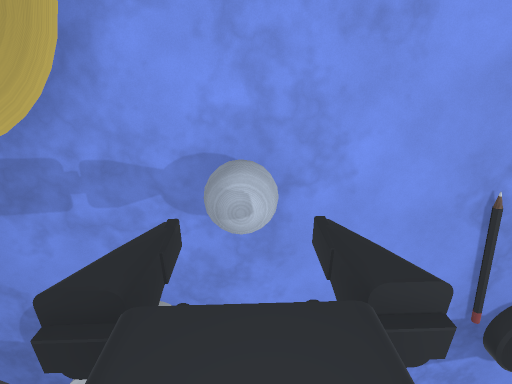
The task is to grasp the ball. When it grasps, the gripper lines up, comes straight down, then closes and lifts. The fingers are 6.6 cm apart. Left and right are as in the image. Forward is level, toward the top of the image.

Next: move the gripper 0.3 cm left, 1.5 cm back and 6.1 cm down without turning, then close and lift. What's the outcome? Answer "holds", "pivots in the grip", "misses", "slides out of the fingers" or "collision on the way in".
holds

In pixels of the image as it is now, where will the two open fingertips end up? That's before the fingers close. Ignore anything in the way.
[196, 205] and [287, 204]

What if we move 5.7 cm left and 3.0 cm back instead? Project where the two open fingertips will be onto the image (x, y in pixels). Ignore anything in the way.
[78, 284] and [202, 280]

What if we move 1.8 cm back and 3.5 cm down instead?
[195, 227] and [298, 225]
